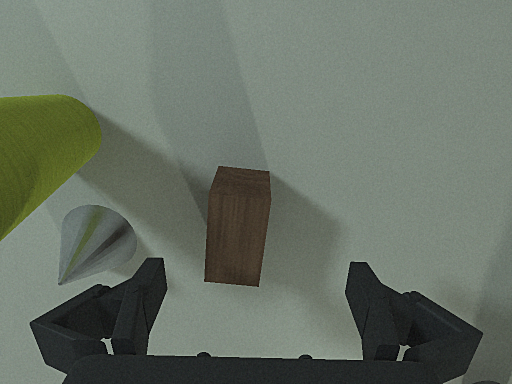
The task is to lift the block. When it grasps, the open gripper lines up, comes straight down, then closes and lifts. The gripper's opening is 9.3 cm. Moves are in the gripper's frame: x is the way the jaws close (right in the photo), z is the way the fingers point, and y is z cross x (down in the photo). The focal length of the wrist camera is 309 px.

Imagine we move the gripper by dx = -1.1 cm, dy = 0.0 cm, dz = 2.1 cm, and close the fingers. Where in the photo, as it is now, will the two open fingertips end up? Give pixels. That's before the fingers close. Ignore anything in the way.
[155, 249] and [318, 253]

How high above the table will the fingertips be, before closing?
5.4 cm

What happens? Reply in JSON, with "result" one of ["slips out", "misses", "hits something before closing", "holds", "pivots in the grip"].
{"result": "misses"}

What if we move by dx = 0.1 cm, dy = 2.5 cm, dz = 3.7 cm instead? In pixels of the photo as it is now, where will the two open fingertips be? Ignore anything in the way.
[186, 266] and [328, 269]

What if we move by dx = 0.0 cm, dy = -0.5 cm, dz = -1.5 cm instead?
[155, 286] and [357, 291]
